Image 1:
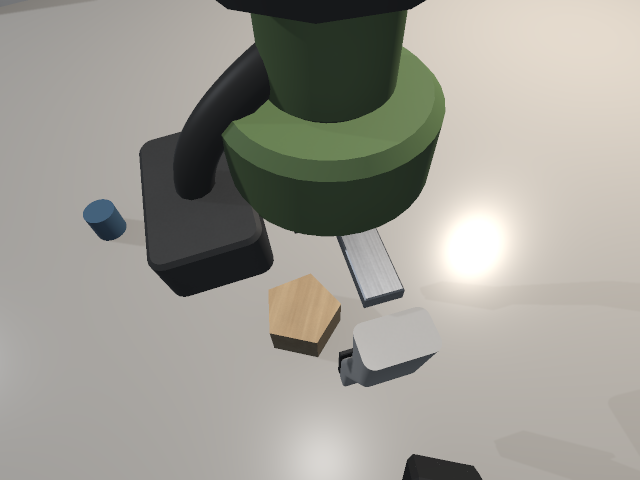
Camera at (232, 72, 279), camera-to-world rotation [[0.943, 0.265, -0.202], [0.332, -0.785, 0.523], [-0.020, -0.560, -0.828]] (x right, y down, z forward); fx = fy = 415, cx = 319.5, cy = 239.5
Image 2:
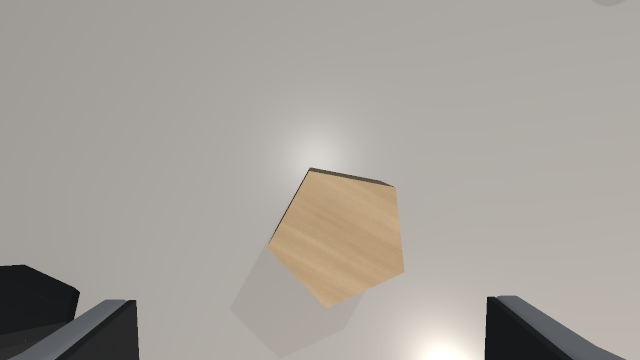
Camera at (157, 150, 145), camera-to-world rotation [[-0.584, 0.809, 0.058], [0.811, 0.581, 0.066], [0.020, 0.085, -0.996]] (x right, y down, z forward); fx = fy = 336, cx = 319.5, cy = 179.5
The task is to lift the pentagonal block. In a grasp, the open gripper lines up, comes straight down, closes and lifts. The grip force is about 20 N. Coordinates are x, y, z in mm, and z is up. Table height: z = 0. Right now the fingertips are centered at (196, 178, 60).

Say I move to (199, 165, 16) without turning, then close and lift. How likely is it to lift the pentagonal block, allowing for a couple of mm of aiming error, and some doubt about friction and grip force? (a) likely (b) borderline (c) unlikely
b
